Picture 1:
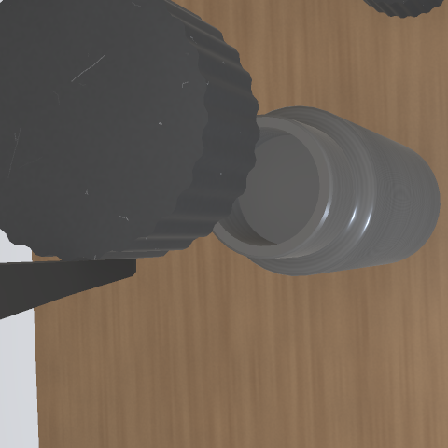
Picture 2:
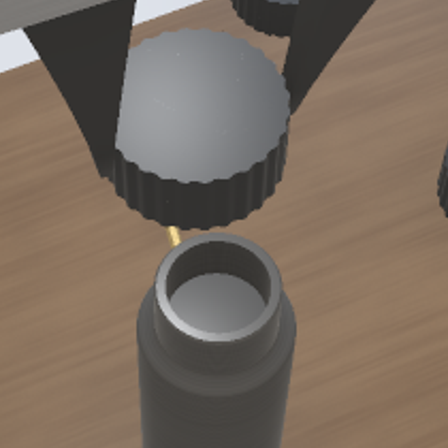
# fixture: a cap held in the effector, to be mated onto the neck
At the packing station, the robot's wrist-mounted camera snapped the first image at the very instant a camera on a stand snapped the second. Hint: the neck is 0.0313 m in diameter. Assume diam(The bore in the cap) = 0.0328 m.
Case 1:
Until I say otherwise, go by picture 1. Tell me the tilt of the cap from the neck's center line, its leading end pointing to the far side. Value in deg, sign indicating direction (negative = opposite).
1
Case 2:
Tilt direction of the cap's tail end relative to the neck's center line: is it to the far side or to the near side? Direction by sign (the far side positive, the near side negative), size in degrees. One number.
-1
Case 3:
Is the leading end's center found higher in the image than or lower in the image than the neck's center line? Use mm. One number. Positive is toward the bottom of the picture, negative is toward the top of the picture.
-6
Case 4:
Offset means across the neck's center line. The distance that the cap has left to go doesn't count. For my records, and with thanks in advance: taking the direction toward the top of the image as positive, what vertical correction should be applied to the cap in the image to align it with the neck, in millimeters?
-6 mm
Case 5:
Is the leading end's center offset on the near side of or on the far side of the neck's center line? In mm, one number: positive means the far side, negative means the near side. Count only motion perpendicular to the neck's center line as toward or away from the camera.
-2
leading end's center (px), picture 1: [141, 130]
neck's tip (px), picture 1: [263, 186]
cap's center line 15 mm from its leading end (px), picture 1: [84, 117]
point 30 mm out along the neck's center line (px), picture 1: [199, 177]
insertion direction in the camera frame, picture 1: [0.27, 0.00, 0.96]
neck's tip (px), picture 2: [218, 286]
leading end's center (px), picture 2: [194, 153]
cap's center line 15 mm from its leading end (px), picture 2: [195, 110]
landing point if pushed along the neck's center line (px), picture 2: [192, 284]
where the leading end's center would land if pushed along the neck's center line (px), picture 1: [275, 160]
